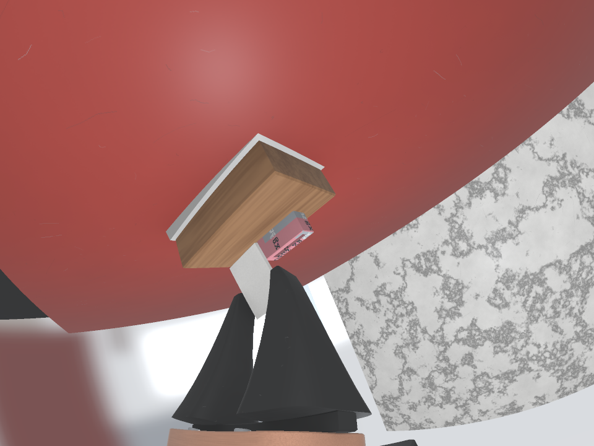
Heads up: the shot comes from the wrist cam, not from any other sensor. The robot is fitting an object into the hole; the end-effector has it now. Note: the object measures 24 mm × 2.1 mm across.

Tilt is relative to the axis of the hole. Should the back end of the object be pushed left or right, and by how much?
Left, 6°
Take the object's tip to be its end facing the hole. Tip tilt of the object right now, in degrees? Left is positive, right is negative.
+6°
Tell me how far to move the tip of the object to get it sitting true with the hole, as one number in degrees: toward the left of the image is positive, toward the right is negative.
-6°
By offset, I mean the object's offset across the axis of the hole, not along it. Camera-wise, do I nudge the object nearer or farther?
farther
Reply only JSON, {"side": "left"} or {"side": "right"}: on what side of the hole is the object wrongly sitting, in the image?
{"side": "left"}
